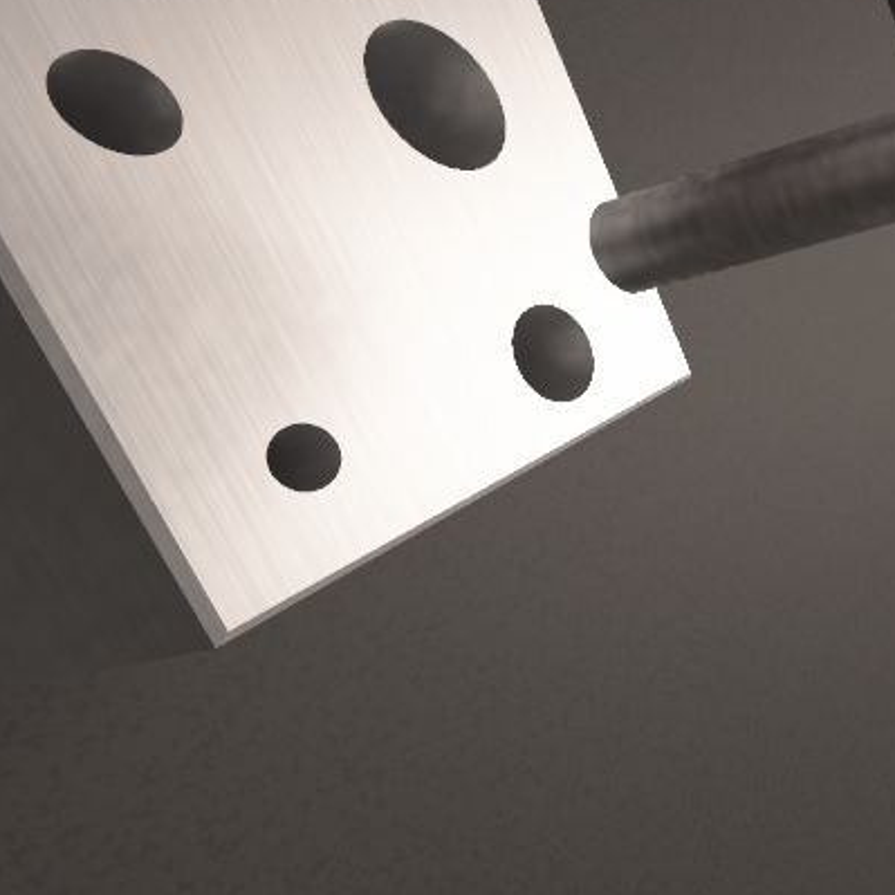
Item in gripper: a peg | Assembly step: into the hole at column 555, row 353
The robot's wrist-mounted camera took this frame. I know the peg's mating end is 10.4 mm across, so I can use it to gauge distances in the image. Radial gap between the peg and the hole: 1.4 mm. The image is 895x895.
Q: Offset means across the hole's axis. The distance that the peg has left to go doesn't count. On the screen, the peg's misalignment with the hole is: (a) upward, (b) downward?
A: (a) upward
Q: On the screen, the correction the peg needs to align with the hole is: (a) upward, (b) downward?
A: (b) downward
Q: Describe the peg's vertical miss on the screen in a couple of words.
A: Too far up
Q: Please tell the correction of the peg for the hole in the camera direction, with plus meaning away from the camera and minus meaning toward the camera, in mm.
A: +8 mm
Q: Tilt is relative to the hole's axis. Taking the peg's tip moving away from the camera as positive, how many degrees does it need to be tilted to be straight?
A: 2°
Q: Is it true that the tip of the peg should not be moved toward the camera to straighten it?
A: Yes
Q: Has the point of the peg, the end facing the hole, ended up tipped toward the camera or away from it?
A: Toward the camera
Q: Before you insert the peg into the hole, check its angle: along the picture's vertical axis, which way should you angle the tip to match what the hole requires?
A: Down
